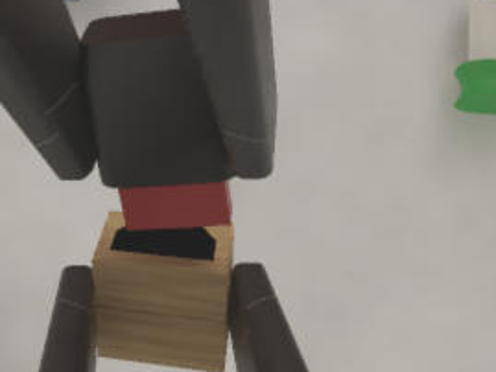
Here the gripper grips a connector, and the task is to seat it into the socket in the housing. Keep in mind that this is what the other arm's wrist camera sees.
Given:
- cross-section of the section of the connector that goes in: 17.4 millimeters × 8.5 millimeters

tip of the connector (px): [180, 213]
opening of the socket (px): [164, 239]
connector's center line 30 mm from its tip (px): [151, 52]
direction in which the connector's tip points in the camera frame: [0.19, 0.89, 0.42]
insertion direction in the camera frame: [0.04, 0.89, 0.46]
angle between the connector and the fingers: 22°
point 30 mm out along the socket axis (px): [163, 88]
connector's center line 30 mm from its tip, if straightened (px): [180, 52]
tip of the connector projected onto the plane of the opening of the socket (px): [180, 249]
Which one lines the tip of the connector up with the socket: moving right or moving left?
left
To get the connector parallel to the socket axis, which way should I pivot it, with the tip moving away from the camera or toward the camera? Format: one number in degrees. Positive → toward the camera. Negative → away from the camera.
-1
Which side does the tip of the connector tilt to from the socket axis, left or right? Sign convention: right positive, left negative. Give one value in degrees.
9
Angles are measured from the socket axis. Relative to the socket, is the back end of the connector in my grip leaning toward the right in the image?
No
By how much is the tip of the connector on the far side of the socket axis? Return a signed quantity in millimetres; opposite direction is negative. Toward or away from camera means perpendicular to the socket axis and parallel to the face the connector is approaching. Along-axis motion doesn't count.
-2.9
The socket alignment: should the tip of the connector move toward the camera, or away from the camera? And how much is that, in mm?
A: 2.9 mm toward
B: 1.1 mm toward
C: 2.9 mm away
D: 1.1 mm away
C
